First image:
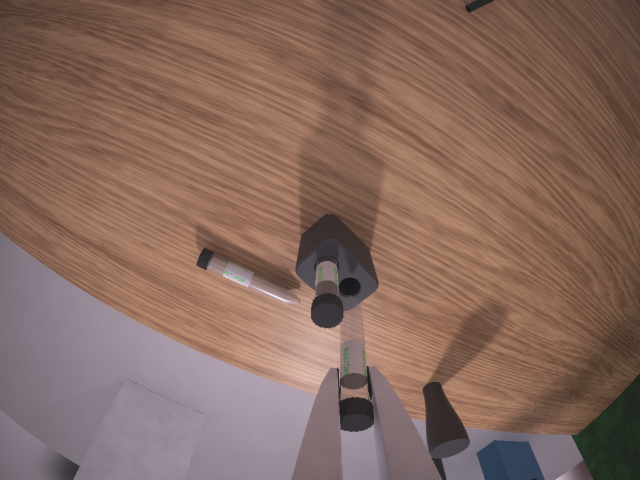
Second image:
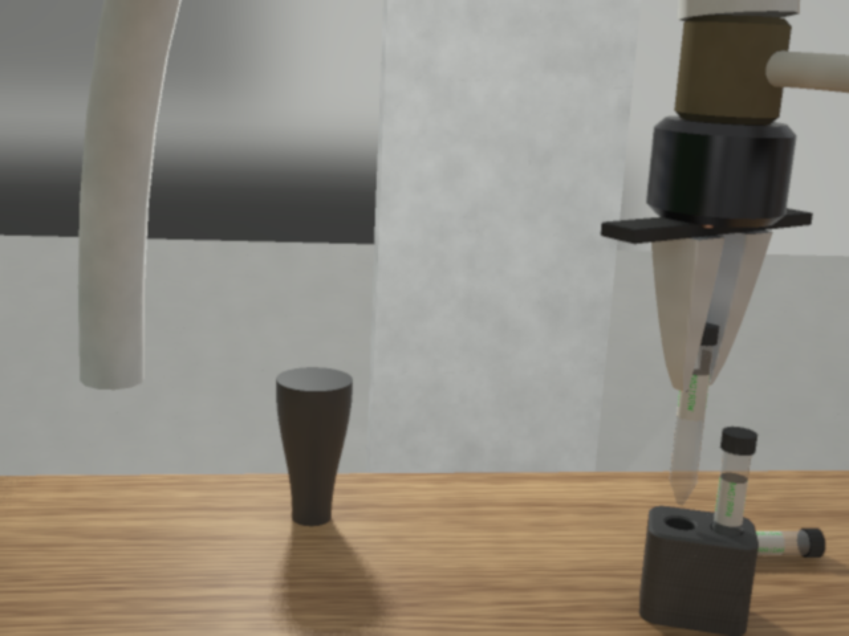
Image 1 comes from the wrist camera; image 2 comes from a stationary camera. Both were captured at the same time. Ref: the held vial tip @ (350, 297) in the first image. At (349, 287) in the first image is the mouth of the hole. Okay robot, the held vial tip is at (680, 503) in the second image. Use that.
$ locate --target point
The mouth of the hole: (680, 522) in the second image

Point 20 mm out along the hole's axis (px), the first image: (352, 306)
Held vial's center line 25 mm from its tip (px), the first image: (351, 325)
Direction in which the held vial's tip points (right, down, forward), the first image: [0.05, -0.45, 0.89]
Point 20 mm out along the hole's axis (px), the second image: (685, 482)
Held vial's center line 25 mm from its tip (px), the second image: (686, 452)
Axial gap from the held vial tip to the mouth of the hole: 9 mm
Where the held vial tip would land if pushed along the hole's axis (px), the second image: (678, 521)
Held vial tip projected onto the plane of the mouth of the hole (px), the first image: (349, 289)
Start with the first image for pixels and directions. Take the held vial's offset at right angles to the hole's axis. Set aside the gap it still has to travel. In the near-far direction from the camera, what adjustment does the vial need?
Move it nearer the camera.
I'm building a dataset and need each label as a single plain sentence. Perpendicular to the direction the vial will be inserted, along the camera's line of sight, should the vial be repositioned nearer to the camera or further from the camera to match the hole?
It should be repositioned nearer to the camera.
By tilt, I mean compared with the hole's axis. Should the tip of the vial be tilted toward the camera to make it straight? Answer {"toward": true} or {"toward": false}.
{"toward": false}
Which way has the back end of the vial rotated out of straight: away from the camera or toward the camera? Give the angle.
Away from the camera, 2°
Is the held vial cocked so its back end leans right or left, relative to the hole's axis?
Left
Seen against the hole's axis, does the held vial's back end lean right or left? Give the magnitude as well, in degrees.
3° left
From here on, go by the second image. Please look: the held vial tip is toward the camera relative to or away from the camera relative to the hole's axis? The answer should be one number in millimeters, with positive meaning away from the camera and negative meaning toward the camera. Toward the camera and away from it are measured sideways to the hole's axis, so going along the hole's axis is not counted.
1
